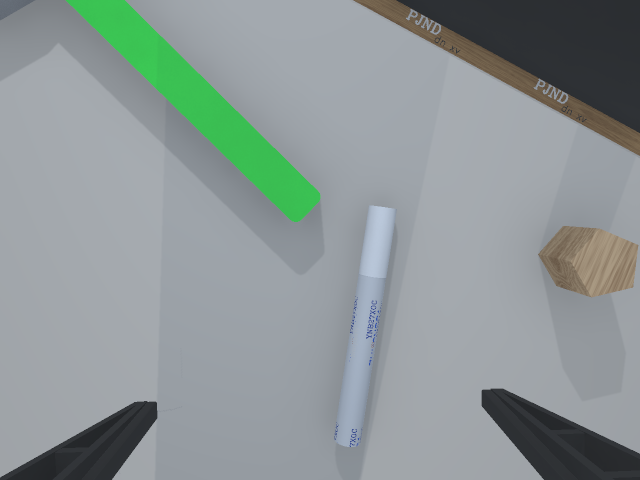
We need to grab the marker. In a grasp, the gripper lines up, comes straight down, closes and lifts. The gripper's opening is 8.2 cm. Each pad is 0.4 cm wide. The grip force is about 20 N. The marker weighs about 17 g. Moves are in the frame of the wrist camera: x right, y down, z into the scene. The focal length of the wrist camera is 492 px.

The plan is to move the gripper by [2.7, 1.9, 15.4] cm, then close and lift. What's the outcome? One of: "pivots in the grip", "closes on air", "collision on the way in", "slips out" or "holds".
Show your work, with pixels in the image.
Open fingertips: [295, 349] and [440, 344]
Their height above the table: 1.8 cm
Way in: clear.
Between the pads: nothing. They close 0.2 cm short of it.
Answer: closes on air

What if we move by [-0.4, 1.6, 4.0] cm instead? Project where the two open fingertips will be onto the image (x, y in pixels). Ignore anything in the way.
[184, 416] and [430, 407]
